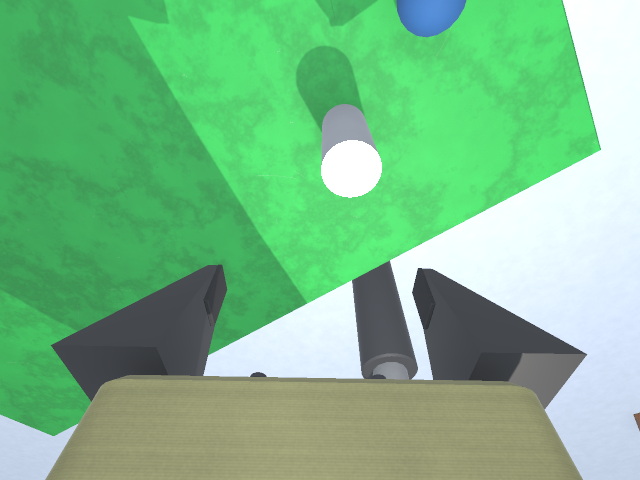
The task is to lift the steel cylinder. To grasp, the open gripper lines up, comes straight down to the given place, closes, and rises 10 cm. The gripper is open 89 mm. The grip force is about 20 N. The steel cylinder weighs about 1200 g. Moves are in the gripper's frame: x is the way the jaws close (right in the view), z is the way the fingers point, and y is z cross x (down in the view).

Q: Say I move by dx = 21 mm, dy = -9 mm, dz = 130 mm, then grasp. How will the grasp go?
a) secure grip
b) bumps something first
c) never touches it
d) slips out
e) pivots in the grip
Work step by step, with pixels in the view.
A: Open fingertips: (292, 157) and (406, 159)
Their height above the table: 83 mm
Way in: clear.
The fingers overlap it by 23 mm from their tips.
Width at the pads: 43 mm
Once gripped, the pads press on it head-on.
Weight: about 1200 g
Center of mass: (347, 145), 0 mm horizontally from the middle of where it's gripped
The pads can hold that.
Answer: a

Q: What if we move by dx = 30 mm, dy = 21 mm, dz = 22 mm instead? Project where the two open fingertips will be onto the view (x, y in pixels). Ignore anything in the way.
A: (294, 279) and (452, 282)

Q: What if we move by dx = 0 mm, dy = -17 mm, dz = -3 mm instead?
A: (217, 251) and (423, 254)

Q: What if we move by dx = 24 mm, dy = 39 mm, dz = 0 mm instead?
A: (281, 332) and (446, 335)

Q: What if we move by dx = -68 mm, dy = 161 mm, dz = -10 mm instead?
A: (161, 452) and (283, 455)
